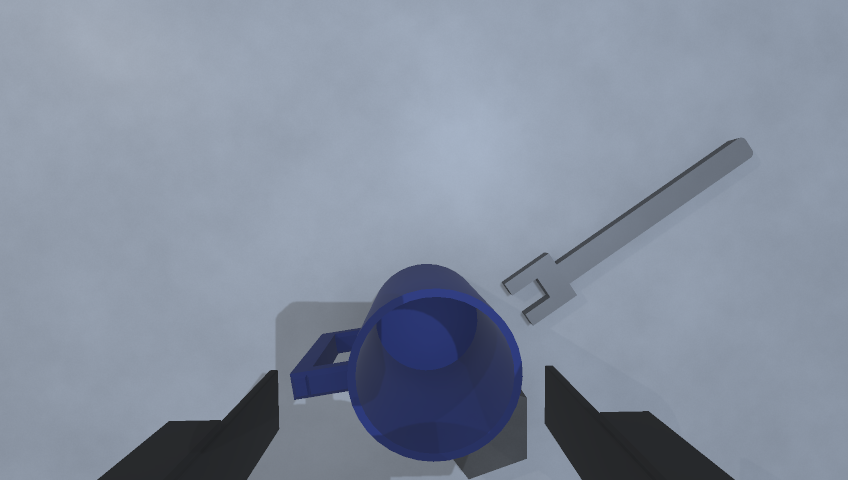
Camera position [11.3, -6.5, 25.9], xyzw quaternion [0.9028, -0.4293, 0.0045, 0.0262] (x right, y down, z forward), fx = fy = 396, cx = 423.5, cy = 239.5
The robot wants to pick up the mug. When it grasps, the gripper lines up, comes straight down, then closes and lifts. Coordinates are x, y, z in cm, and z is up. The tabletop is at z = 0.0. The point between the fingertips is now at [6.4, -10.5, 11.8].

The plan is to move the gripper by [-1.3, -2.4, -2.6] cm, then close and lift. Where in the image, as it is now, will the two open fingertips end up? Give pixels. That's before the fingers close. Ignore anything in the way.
[325, 430] and [547, 425]

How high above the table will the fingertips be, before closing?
9.2 cm

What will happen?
It's held firmly, and lifts cleanly.

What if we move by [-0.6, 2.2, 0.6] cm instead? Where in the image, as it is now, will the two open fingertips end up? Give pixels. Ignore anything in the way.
[211, 382] and [491, 377]

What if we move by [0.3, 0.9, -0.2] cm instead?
[267, 375] and [530, 370]

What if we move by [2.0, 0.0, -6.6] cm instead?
[345, 314] and [526, 311]

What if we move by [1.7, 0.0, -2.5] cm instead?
[325, 341] and [550, 337]

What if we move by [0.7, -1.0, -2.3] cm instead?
[327, 377] and [554, 373]

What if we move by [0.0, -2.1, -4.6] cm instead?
[346, 382] and [545, 379]

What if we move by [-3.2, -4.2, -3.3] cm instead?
[333, 478] and [545, 472]

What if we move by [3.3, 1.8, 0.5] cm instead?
[293, 298] and [569, 295]
